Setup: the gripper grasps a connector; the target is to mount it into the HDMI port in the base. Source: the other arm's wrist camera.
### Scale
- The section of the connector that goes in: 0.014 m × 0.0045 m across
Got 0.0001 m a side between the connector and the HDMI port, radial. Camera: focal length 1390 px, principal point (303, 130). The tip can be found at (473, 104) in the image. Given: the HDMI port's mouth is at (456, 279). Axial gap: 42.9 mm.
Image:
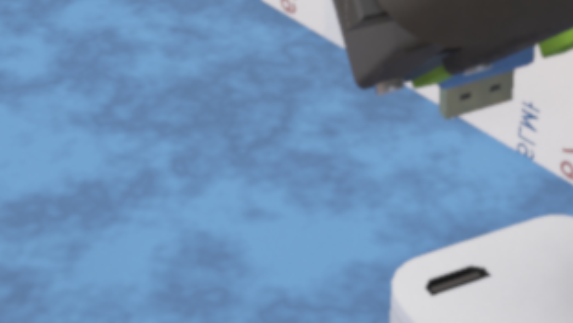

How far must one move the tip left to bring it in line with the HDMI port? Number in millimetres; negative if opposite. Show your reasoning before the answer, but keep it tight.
Tip at (473, 104), HDMI port at (456, 279)
Gap along the axis ≈ 42.9 mm
Pushed straight in, it lands at (456, 279)
Its miss has a component of 0.3 px right
Scale that way ≈ 4.98 px/mm
Offset = 0.3 / 4.98 = 0.1 mm
Answer: 0.1
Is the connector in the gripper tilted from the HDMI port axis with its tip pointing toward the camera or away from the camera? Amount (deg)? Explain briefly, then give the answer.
If it were straight, the connector would be seen about 56° from end-on
It's seen about 54° from end-on
Its upper end leans 56 - 54 = 2° toward the camera, so its tip points away from the camera
Answer: 2° away
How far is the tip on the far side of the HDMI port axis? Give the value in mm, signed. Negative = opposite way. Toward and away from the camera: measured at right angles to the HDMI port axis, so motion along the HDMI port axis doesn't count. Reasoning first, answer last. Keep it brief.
Tip at (473, 104), HDMI port at (456, 279)
Gap along the axis ≈ 42.9 mm
Pushed straight in, it lands at (456, 279)
Its miss has a component of 0.0 px toward the camera
Scale that way ≈ 3.28 px/mm
Offset = 0.0 / 3.28 = 0.0 mm
Answer: 0.0
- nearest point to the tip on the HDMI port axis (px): (473, 104)
